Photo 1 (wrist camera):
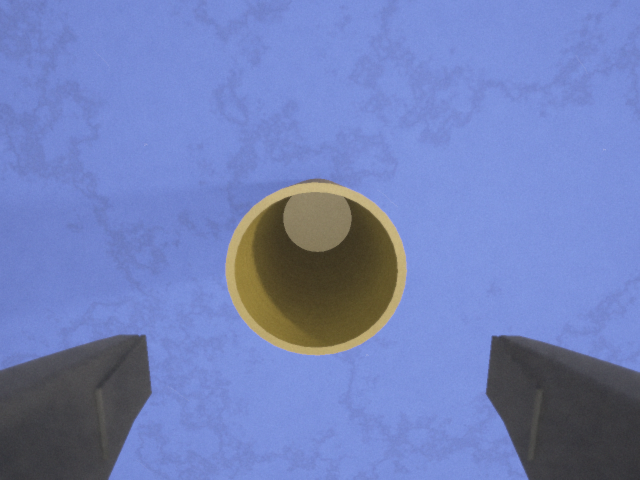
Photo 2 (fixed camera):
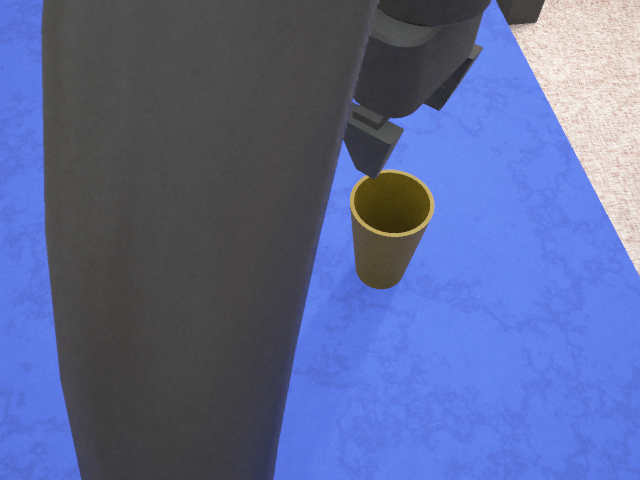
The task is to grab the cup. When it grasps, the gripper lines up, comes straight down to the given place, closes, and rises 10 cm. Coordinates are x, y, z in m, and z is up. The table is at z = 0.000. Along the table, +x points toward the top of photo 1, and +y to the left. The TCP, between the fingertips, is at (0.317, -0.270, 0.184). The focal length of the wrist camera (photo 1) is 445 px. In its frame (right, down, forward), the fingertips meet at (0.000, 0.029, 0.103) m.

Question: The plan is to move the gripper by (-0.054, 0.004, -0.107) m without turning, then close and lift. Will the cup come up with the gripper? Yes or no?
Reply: No

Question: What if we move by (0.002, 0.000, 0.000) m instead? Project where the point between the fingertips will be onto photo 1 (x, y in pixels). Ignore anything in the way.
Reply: (318, 356)

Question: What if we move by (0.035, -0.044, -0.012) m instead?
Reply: (505, 206)
